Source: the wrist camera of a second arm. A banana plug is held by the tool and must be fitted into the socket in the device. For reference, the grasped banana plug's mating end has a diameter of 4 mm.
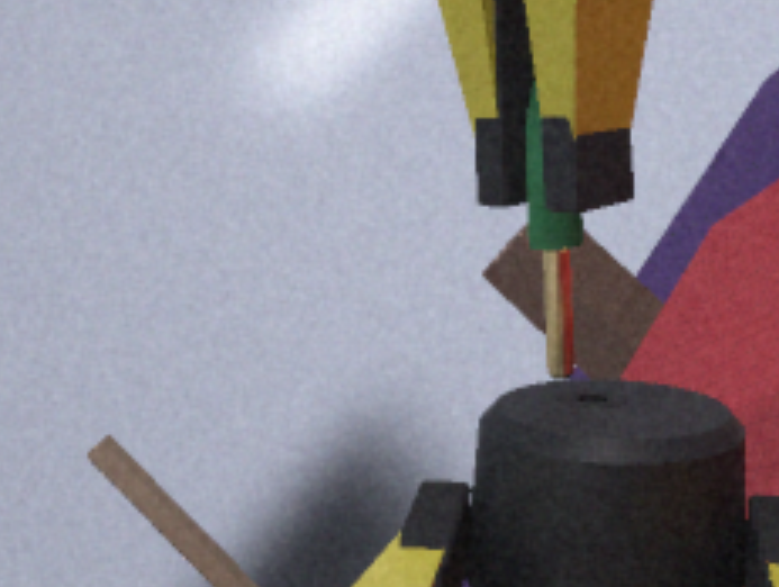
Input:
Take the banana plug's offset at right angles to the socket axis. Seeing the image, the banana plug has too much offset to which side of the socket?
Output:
The left
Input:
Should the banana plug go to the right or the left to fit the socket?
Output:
It should go to the right.
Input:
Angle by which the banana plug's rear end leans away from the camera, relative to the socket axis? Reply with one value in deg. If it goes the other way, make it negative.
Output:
-4
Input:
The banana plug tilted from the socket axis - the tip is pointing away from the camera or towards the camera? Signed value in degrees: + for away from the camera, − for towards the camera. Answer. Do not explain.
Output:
+4
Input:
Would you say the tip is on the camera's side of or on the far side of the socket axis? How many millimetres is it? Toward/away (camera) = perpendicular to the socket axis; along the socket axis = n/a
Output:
camera's side, 1.6 mm
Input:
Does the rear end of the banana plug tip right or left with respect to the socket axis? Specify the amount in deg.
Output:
left, 6°
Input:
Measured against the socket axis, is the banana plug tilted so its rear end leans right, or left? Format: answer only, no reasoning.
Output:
left
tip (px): x=561, y=376
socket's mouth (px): x=591, y=399
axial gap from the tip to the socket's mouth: 3.2 mm
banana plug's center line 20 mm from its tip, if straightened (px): x=570, y=230
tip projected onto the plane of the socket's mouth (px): x=559, y=400
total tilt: 8°
